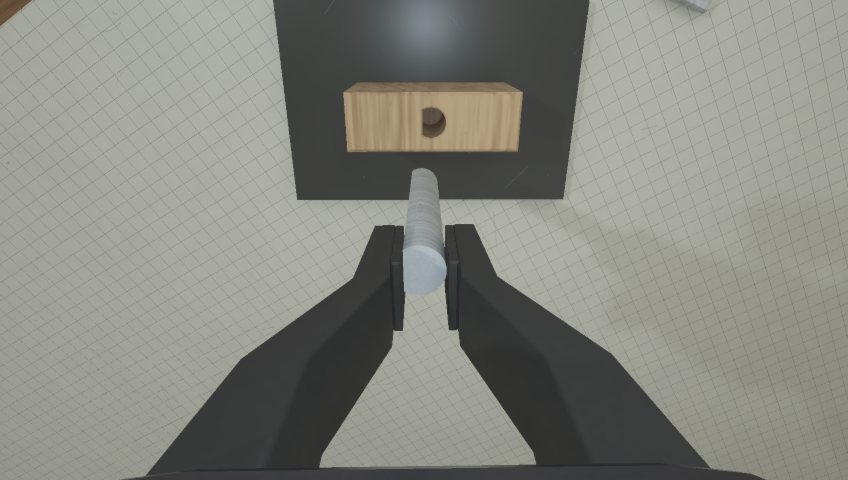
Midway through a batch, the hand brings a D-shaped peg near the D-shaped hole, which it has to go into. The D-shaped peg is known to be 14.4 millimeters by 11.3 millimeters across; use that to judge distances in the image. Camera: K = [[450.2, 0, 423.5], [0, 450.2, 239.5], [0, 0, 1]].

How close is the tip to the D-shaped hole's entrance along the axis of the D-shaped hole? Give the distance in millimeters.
Can't tell exactly from nearly end-on: probably 21 to 46 mm. A look from the side would help.
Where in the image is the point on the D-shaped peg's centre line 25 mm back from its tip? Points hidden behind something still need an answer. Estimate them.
(421, 199)
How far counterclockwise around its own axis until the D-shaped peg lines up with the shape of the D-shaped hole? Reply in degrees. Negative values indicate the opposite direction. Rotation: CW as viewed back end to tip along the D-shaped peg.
-1
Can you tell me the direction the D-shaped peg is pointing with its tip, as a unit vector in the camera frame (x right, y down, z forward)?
[0.00, -0.36, 0.93]
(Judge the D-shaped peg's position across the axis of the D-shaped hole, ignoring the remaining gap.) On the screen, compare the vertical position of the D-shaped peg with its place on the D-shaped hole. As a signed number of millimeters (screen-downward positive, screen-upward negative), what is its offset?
+20.5 mm
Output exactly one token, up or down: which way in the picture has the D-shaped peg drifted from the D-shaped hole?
down
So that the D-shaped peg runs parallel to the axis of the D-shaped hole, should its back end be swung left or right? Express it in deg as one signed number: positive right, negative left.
0
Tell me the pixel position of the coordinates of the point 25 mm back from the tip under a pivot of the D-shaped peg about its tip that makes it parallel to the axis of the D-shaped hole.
(421, 202)
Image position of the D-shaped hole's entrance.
(431, 123)
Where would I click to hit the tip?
(421, 183)
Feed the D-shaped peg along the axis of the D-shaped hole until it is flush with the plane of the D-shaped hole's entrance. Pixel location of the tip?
(421, 162)
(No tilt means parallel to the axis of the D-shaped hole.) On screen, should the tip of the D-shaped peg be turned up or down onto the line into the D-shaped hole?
up
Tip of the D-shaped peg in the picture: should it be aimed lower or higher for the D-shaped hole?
higher
